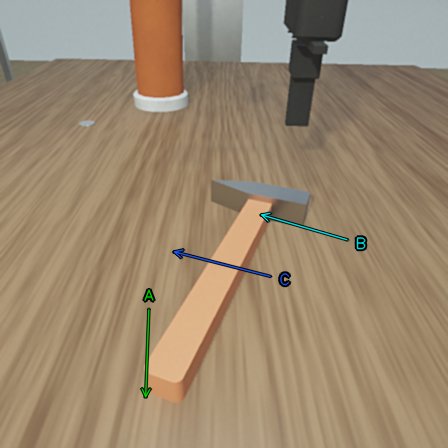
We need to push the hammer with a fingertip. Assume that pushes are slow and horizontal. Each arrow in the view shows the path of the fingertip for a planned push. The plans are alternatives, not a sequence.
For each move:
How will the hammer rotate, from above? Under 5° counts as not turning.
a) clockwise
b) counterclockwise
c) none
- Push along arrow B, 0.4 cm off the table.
c
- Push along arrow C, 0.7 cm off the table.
a
